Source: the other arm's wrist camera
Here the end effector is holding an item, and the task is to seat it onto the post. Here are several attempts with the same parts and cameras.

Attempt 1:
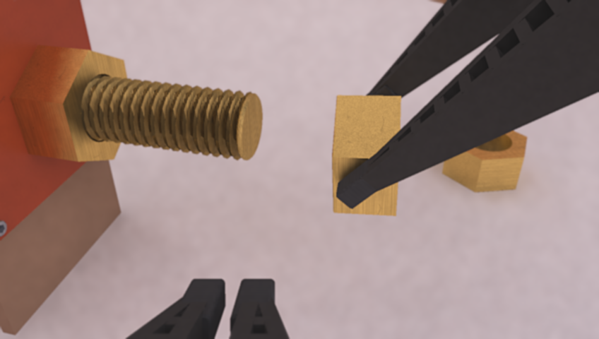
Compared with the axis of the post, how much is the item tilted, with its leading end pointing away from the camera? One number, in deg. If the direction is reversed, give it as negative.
-4
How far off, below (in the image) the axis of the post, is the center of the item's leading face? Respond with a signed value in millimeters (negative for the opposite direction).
+4.8
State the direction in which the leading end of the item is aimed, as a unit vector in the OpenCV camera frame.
[-0.99, -0.04, 0.15]

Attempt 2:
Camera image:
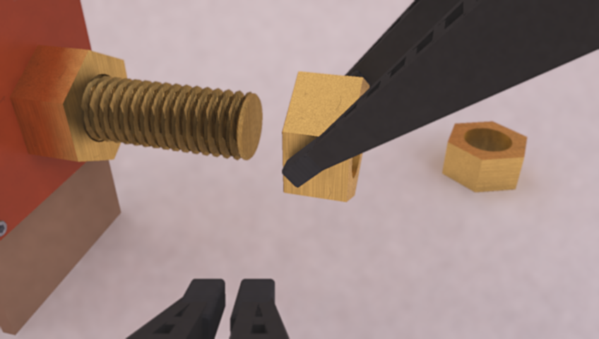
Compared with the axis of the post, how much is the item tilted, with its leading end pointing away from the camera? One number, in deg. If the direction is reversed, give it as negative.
0
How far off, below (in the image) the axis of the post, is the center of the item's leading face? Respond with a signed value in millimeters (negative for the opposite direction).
0.0
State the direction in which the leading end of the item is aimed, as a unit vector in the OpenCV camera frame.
[-0.97, -0.14, 0.21]
